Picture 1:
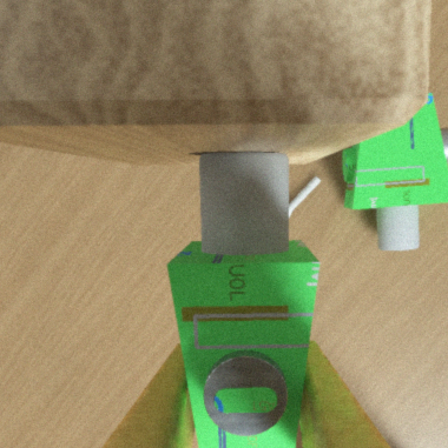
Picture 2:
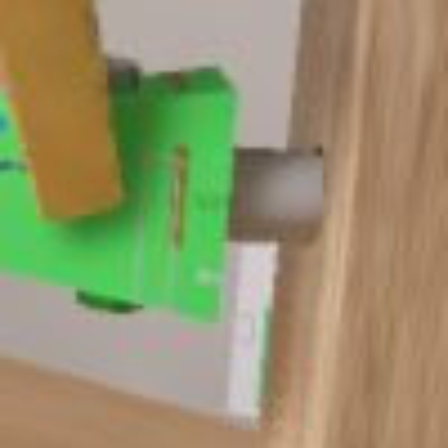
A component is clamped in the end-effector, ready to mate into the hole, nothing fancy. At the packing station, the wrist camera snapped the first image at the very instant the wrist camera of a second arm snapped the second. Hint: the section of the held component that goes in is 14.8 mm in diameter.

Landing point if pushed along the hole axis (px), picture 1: (243, 153)
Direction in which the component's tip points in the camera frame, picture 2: [0.98, 0.01, 0.22]
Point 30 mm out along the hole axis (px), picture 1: (237, 331)
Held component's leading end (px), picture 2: (315, 199)
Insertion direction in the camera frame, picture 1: [-0.01, -0.98, -0.19]
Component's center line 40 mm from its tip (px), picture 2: (62, 184)
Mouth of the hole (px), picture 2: (315, 193)
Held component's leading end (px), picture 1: (243, 154)
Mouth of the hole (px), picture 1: (234, 153)
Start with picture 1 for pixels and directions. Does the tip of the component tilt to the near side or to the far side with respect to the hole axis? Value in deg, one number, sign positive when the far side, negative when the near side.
0.0
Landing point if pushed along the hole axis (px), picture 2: (316, 199)
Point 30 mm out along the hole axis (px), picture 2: (127, 182)
